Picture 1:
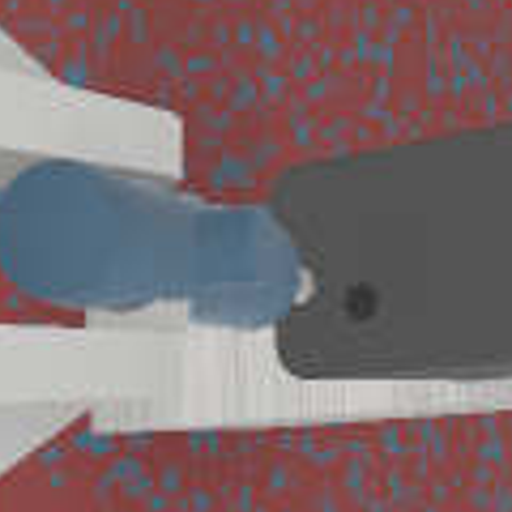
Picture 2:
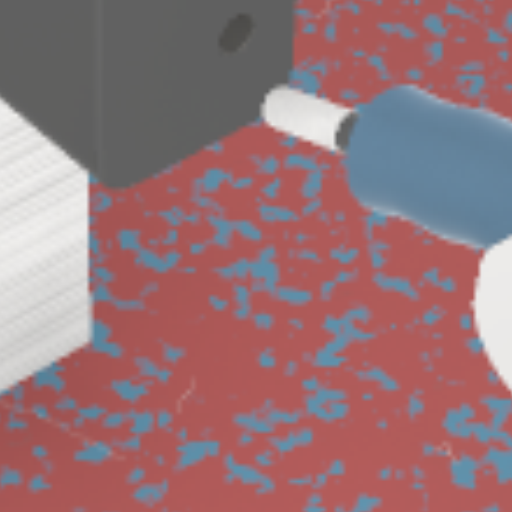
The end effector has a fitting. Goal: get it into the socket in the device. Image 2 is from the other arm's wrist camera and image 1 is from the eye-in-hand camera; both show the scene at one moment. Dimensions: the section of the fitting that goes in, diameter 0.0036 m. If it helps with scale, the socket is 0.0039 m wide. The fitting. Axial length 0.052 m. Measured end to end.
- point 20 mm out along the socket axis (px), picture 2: [395, 151]
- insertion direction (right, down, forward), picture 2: [-0.62, -0.55, 0.56]
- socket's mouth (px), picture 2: [237, 34]
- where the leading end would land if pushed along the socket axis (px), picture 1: [340, 288]
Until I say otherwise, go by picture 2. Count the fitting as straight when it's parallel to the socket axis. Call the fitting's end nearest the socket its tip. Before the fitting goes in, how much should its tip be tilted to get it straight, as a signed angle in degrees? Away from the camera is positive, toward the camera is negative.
-13°
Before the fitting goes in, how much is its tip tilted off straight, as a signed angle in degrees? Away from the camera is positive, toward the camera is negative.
+13°
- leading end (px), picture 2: [278, 106]
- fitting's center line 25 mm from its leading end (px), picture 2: [487, 182]
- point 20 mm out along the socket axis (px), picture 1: [239, 293]
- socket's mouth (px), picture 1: [360, 302]
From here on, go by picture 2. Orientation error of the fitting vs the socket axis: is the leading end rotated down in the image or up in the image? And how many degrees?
down, 12 deg
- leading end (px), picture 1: [297, 285]
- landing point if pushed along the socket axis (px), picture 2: [221, 64]
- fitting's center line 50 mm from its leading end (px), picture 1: [69, 233]
